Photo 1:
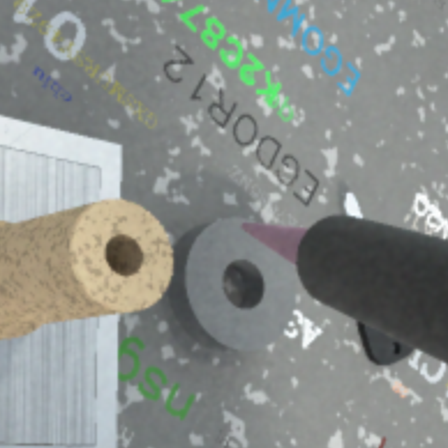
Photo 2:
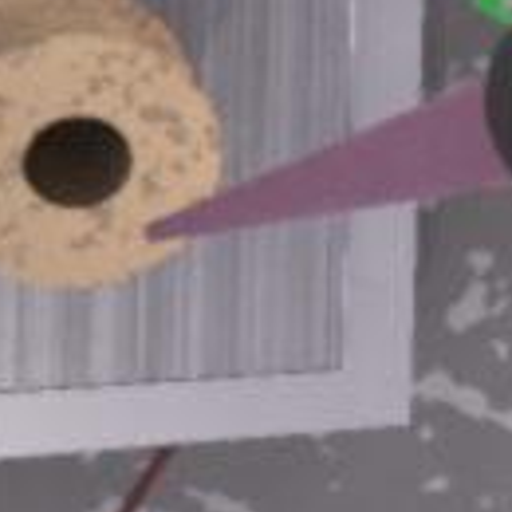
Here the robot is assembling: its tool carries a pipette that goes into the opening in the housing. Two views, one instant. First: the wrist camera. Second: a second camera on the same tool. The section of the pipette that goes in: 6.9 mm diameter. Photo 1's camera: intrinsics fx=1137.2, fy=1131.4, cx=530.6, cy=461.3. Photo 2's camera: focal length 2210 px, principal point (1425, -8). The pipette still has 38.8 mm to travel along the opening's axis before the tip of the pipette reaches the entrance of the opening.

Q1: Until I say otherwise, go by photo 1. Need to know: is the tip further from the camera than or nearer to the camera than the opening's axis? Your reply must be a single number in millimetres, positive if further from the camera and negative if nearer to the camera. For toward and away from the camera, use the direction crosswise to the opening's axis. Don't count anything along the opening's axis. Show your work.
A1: Tip at (246, 226), opening at (124, 255)
Gap along the axis ≈ 38.8 mm
Pushed straight in, it lands at (112, 253)
Its miss has a component of 11.3 px nearer to the camera
Scale that way ≈ 5.1 px/mm
Offset = 11.3 / 5.1 = 2.2 mm
So: -2.2

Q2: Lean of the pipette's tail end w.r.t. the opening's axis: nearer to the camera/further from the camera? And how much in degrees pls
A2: 25° nearer

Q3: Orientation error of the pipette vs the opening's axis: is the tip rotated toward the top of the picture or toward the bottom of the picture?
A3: Up
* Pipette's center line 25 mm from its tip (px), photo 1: (291, 243)
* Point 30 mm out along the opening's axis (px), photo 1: (224, 235)
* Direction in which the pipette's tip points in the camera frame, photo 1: [-0.46, -0.27, 0.85]
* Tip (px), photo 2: (154, 232)
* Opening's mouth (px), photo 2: (78, 162)
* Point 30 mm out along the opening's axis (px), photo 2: (103, 215)
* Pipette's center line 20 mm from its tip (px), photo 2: (318, 184)
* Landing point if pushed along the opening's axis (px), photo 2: (112, 161)
